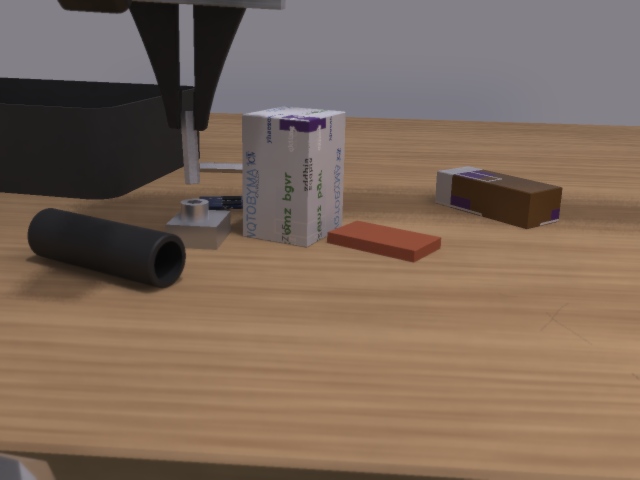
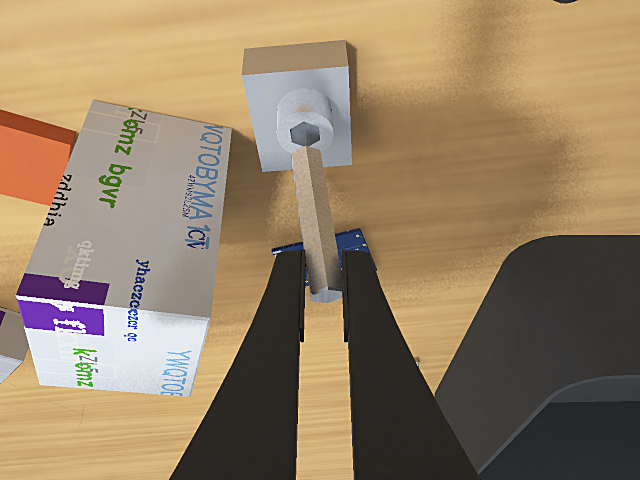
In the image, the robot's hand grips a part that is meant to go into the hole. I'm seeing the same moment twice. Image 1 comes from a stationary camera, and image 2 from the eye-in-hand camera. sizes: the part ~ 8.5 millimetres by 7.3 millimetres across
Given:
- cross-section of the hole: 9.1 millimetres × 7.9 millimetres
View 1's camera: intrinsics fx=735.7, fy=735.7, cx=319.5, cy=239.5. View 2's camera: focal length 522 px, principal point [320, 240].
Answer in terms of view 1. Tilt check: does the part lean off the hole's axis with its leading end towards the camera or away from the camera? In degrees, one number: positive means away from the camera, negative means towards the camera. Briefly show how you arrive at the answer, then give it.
If it were straight, the part would be seen about 77° from end-on
It's seen about 88° from end-on
Its rear end leans 88 - 77 = 11° away from the camera, so its leading end points towards the camera
So: -11
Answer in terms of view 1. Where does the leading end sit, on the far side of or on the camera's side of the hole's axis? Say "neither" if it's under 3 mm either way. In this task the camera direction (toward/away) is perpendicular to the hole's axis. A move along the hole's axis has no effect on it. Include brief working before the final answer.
View 1: leading end at [192, 183], hole at [194, 201]
View 2: leading end at [305, 155], hole at [305, 134]
Let g be the gap along the axis, d the offset away from view 1's camera, and s the offset to the right in view 1
s ≈ -0.8 mm
In view 1 it looks 10.0 mm out along the axis: 0.97 g + 0.24 d = 10.0
In view 2 it looks 5.1 mm out along the axis: 0.63 g + 0.73 d + 0.26 s = 5.1
Solving: g = 10.8 mm, d = -2.1 mm
So: neither
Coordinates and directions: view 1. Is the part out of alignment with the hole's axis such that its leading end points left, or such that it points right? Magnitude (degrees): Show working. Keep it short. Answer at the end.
Leading end at [192, 183]
30 mm back along its center line: [189, 129]
If it were straight, that would be at [191, 130]
The difference has a component of 2.0 px left
At about 1.85 px/mm, that's 2.0 / 1.85 = 1.1 mm
Its rear end leans asin(1.1 / 30) = 2° that way, so its leading end points right
So: 2 degrees right
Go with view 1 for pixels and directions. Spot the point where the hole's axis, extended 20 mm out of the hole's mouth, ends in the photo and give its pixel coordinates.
[193, 166]
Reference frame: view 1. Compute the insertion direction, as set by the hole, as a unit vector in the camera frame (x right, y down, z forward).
[-0.02, 0.96, 0.29]
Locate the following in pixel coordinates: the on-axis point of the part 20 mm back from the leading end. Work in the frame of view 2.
[315, 220]
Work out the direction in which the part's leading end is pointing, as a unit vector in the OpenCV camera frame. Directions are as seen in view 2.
[-0.13, -0.86, 0.49]
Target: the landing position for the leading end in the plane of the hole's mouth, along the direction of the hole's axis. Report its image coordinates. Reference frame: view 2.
[304, 128]
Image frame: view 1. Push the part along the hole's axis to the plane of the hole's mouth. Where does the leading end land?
[193, 202]
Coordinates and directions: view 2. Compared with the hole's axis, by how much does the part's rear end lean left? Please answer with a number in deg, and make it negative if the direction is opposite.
-6
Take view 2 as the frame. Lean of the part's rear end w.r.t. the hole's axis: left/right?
Right
